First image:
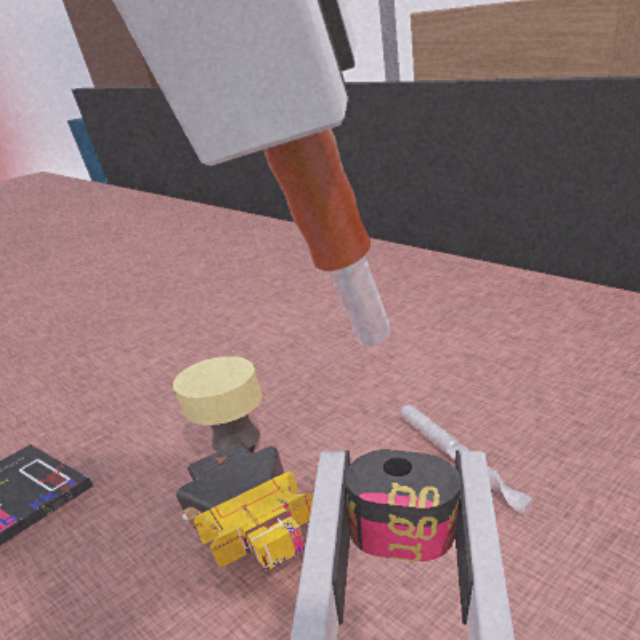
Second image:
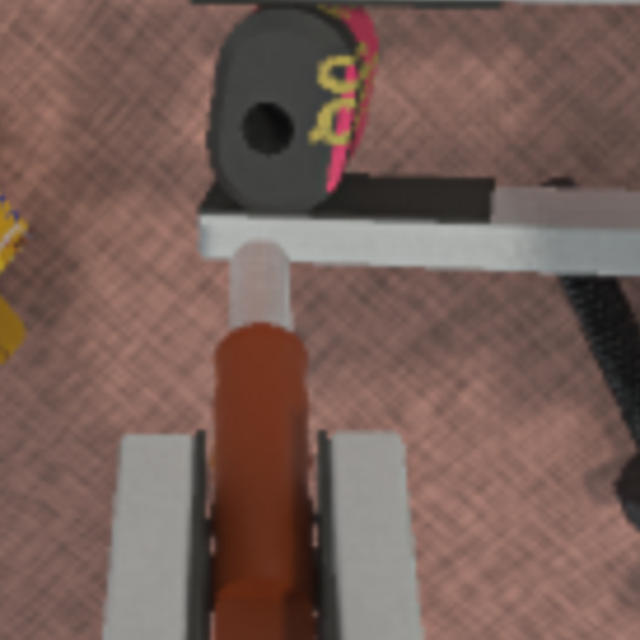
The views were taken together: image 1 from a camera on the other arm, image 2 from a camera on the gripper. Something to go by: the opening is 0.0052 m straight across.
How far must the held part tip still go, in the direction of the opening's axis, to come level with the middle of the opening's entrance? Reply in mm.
28 mm

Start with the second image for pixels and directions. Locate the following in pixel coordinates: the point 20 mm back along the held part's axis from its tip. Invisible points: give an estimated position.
(261, 424)

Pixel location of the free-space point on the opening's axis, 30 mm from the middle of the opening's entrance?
(191, 228)

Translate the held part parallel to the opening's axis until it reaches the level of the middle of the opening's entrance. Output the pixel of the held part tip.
(320, 163)

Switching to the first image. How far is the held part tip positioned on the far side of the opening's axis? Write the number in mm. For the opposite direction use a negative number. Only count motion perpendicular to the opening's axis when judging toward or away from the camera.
-5

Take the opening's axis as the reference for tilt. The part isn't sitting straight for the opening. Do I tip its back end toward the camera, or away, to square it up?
Away

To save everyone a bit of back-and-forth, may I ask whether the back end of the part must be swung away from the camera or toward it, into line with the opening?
Away

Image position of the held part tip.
(374, 334)

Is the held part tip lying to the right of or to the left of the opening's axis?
left

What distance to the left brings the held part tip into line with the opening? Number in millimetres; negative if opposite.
-3

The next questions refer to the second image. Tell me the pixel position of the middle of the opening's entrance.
(267, 129)

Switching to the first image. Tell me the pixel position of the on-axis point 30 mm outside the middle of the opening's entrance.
(397, 306)

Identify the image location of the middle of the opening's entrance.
(397, 466)

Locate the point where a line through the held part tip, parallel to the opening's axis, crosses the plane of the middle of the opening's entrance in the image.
(378, 486)

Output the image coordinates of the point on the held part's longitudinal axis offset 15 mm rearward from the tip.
(334, 233)

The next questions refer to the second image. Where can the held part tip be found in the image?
(260, 262)

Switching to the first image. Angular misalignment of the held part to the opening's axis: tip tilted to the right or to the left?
right
